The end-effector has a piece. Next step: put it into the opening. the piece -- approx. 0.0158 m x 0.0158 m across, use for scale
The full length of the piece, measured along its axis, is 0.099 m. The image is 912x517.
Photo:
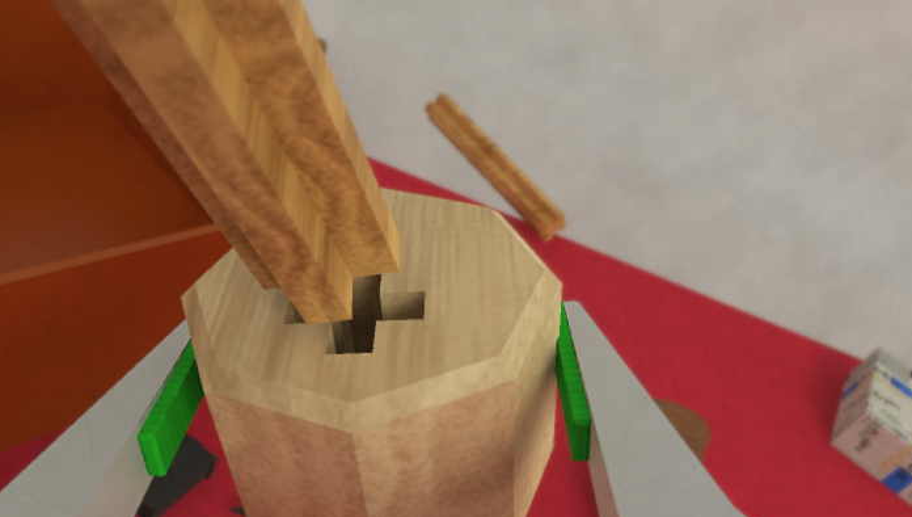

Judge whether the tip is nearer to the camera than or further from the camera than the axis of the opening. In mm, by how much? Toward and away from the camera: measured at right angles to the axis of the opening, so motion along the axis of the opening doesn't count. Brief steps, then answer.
Tip at (332, 262), opening at (355, 307)
Gap along the axis ≈ 4.8 mm
Pushed straight in, it lands at (338, 296)
Its miss has a component of 13.9 px further from the camera
Scale that way ≈ 5.19 px/mm
Offset = 13.9 / 5.19 = 2.7 mm
Final answer: further, 2.7 mm
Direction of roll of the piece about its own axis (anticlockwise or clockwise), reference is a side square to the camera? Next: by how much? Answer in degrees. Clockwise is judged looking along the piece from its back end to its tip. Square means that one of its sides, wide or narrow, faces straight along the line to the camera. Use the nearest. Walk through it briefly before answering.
Across its tip, its midline runs from (266, 272) to (399, 253)
Square to the camera, that would run from (270, 296) to (392, 229)
So it's rolled about 26° clockwise
Final answer: clockwise, 26 deg
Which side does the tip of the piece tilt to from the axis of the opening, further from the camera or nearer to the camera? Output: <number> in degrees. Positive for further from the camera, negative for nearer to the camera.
18
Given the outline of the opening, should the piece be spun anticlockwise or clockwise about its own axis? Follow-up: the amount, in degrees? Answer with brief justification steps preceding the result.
Across its tip, its midline runs from (266, 272) to (399, 253)
Matched to the opening, that would run from (266, 272) to (399, 253)
So it's rolled about 0°
Final answer: 0 deg
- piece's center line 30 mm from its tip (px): (217, 60)
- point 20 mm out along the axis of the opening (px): (331, 151)
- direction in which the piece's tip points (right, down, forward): [0.17, 0.50, 0.85]
